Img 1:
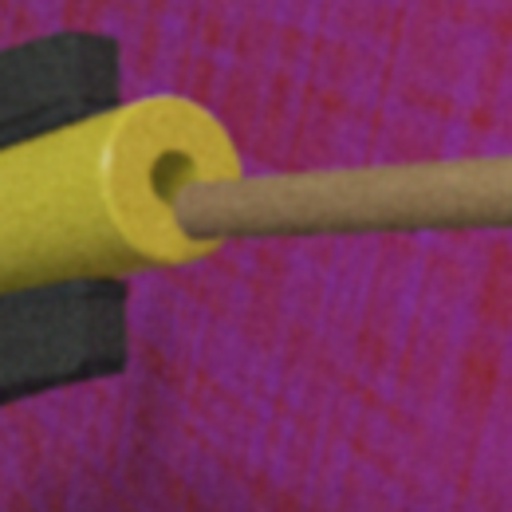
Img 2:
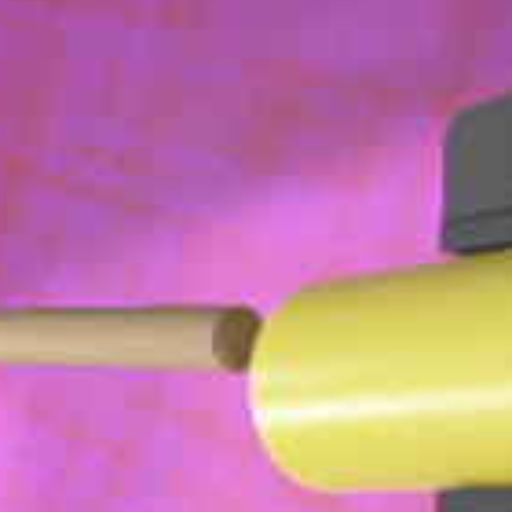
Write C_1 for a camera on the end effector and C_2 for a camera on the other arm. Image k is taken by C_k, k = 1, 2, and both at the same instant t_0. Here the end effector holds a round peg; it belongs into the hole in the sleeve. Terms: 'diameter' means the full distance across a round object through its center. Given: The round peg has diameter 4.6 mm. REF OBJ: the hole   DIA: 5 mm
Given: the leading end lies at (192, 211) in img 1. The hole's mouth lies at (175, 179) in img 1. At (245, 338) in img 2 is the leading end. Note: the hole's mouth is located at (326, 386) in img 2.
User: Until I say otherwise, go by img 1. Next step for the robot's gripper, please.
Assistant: Tilt the round peg's back end 7° toward the top of the picture, pivoting on its leading end. Shift the round peg 0.0028 m toward the top of the picture and 0.0029 m further from the camera. Then push it straight in.

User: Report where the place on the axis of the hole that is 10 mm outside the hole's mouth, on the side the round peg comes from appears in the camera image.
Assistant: (250, 158)

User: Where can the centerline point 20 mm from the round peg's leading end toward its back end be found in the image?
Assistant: (371, 200)

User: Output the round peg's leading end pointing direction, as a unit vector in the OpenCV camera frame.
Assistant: [-0.45, -0.03, 0.89]

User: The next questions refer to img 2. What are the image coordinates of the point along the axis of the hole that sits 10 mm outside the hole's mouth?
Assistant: (214, 396)

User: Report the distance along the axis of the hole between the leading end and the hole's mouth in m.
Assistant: 0.0051 m

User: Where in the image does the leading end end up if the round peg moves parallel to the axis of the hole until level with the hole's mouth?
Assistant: (303, 331)

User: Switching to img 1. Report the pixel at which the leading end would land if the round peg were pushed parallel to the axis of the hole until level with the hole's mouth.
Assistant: (155, 220)
